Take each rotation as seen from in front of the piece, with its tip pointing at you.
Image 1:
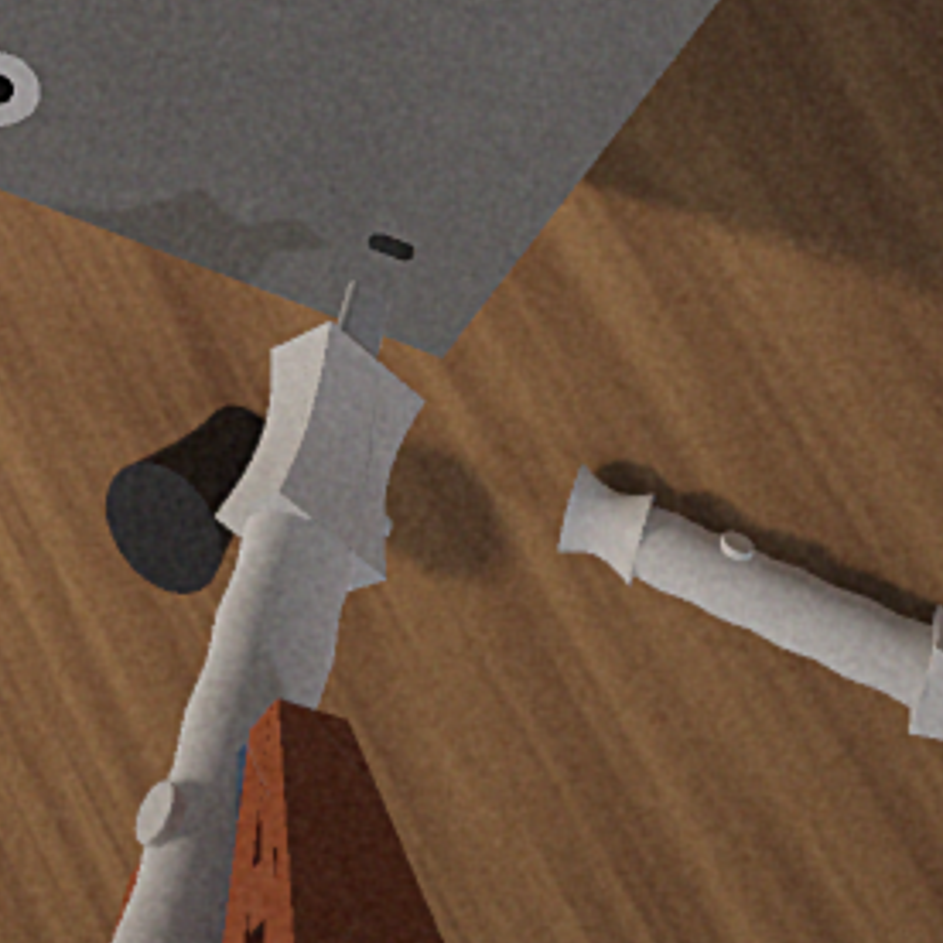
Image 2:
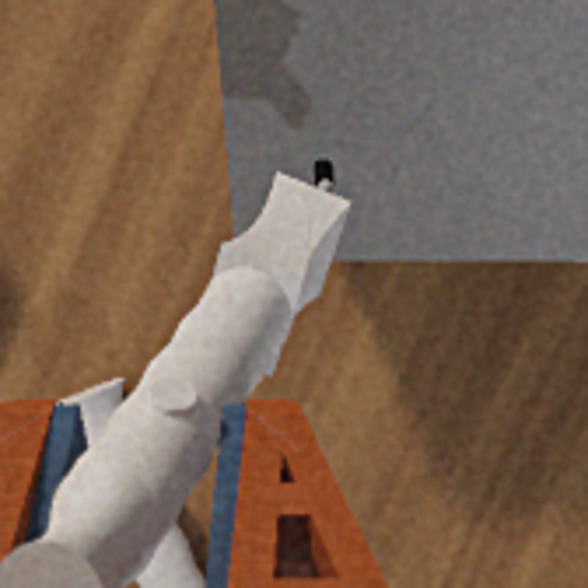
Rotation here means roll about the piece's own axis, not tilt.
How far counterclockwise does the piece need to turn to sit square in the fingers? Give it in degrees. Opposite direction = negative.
-17
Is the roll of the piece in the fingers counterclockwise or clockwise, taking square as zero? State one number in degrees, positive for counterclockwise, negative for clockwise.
+17
